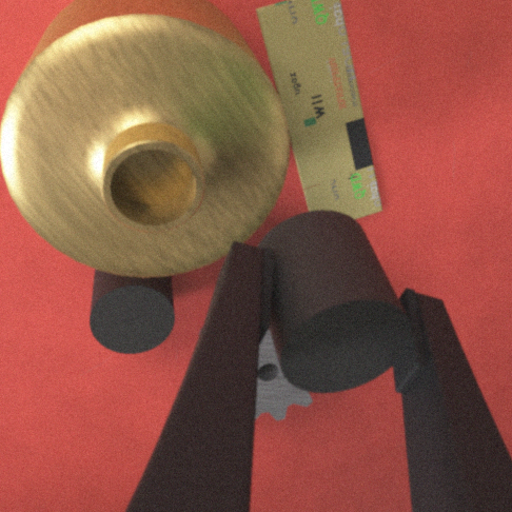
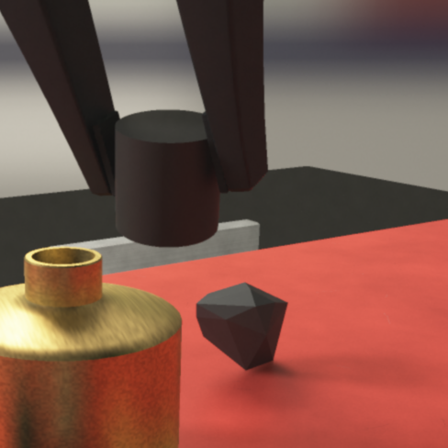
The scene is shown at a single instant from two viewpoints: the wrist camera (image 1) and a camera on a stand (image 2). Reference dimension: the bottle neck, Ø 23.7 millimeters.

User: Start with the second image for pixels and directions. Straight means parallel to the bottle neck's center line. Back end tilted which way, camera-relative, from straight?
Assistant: Toward the camera.
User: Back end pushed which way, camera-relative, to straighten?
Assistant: Away from the camera.
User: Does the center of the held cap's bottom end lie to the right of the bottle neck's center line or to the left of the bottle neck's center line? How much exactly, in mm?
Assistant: 29.5 mm right
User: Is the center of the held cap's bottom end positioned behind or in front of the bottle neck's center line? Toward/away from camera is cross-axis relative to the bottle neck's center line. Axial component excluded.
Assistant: In front
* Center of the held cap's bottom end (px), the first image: (310, 256)
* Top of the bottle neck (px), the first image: (153, 188)
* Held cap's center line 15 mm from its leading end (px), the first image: (328, 302)
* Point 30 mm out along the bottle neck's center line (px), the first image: (157, 253)
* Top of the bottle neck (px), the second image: (63, 255)
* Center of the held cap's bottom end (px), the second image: (166, 225)
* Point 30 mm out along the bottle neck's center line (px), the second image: (62, 157)
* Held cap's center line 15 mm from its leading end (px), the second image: (167, 173)
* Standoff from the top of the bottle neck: 14.6 mm
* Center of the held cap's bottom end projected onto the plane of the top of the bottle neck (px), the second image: (165, 277)
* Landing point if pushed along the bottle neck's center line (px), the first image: (297, 226)
